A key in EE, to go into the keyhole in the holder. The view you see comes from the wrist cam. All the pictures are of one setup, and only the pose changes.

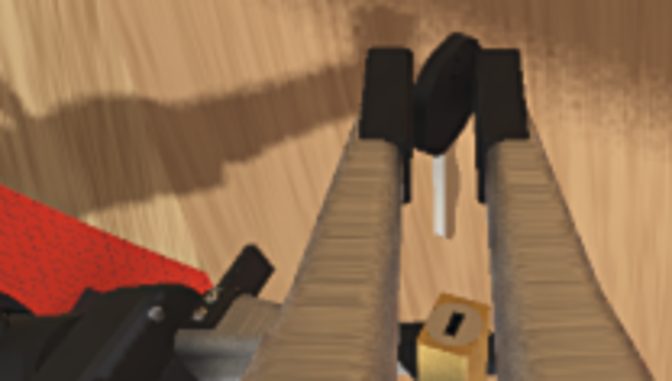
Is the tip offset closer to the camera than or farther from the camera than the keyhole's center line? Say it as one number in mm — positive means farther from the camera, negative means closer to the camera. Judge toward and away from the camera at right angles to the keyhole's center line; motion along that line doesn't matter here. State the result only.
1
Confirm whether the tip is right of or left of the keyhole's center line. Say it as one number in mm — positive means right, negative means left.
-2
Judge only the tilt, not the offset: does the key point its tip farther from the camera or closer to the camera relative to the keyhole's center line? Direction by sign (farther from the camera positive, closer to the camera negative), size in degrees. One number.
-1
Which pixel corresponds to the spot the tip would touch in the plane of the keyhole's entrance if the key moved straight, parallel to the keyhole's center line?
(446, 319)

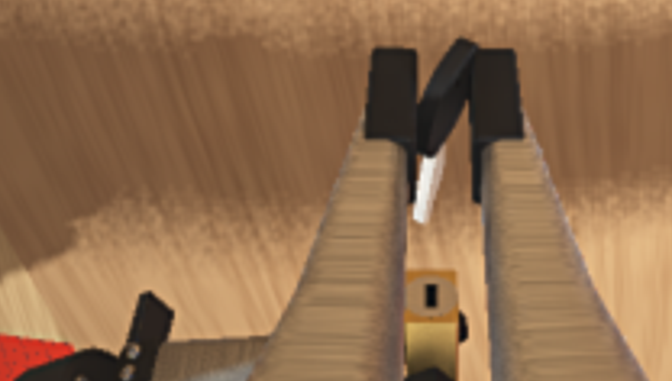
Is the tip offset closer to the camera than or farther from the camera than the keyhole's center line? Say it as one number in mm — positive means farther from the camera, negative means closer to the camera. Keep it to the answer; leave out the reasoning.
0
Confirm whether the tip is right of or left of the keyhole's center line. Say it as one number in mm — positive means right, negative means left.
-1
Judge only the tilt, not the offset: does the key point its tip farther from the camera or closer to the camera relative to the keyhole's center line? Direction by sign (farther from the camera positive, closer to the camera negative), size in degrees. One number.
8
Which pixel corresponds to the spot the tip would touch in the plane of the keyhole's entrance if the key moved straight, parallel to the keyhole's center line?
(424, 295)

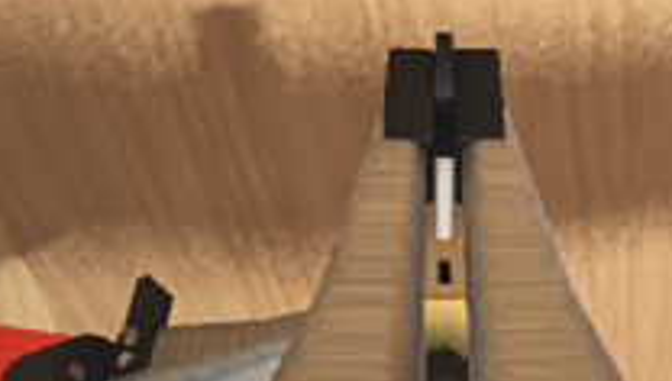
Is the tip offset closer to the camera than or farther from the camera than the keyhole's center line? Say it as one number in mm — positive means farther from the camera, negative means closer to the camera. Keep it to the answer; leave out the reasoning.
0
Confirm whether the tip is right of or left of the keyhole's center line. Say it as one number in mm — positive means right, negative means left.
0
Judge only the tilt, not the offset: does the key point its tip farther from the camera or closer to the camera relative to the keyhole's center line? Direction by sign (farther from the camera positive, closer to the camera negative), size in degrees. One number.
0
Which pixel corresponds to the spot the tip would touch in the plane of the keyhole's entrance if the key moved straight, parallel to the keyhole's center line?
(444, 272)

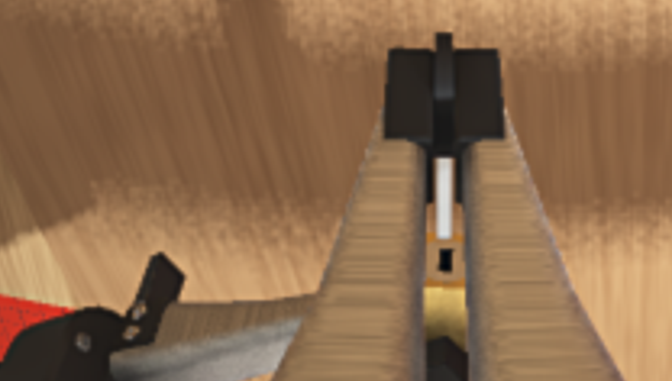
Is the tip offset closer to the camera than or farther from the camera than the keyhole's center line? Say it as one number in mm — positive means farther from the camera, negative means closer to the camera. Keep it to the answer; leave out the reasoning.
-3
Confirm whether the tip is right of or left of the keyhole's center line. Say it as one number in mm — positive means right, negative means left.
0
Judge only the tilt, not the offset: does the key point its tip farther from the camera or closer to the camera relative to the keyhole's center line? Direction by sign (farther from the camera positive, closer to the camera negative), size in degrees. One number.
0
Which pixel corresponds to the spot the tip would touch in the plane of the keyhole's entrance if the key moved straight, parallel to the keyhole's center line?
(443, 270)

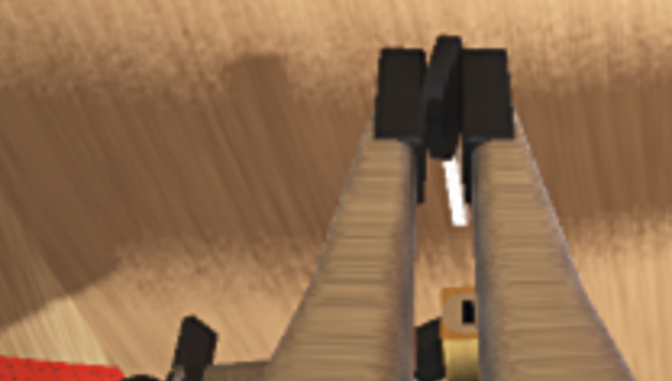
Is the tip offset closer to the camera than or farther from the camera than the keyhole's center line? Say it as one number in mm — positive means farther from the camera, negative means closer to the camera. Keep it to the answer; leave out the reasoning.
1
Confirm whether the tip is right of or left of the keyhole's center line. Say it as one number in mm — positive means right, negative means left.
1
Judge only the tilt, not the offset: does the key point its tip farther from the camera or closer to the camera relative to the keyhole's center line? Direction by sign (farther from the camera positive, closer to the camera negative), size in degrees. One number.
6
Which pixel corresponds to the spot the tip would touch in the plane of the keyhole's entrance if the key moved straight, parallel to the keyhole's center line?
(470, 308)

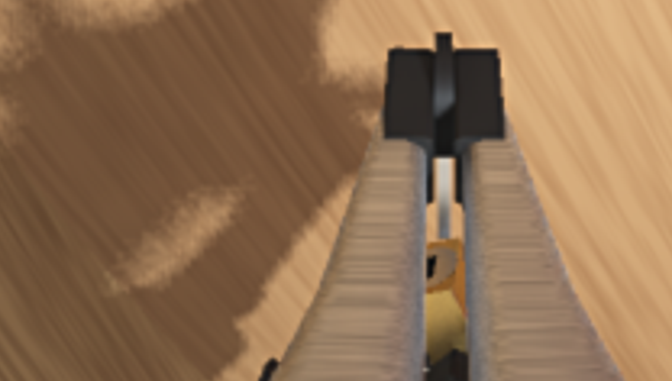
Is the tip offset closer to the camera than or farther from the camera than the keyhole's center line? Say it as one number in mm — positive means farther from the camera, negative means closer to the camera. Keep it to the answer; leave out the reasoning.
6
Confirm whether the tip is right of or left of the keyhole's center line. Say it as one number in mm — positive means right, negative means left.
6
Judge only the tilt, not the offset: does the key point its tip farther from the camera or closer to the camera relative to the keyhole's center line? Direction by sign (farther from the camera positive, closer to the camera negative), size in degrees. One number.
14
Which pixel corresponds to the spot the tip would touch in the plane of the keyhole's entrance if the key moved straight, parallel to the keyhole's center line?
(447, 241)

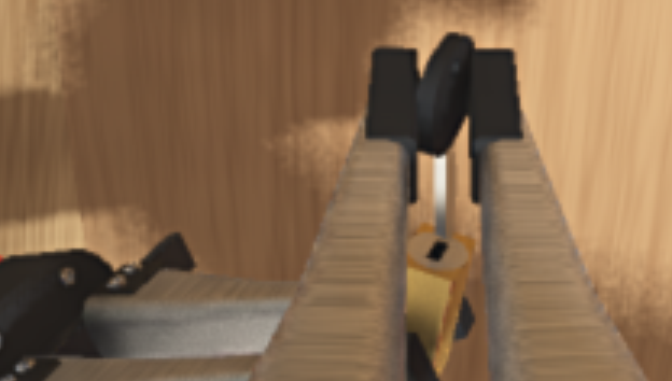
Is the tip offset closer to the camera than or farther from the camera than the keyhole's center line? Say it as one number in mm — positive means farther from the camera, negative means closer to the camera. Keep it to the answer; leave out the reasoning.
5
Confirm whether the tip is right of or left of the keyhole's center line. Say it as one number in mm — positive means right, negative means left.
1
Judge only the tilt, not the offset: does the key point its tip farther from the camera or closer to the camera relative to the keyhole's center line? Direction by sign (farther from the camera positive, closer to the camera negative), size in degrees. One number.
11
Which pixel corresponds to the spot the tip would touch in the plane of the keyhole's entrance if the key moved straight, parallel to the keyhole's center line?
(445, 238)

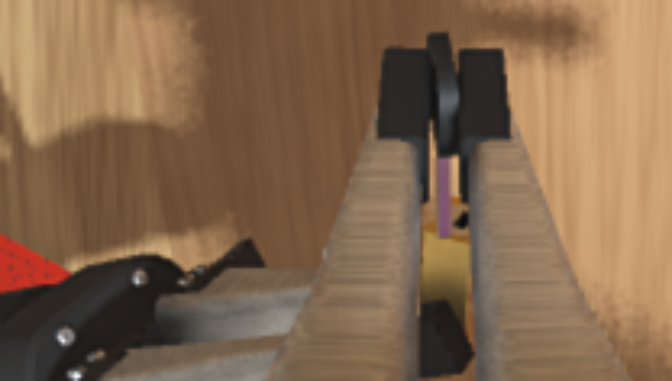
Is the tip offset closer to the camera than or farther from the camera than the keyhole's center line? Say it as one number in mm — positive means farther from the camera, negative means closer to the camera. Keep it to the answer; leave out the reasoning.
-7
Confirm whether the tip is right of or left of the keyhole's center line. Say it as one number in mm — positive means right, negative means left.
-4
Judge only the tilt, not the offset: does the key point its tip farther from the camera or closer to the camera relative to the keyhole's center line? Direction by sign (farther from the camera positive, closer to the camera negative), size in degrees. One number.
12
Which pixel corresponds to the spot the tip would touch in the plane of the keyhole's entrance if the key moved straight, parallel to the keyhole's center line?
(442, 237)
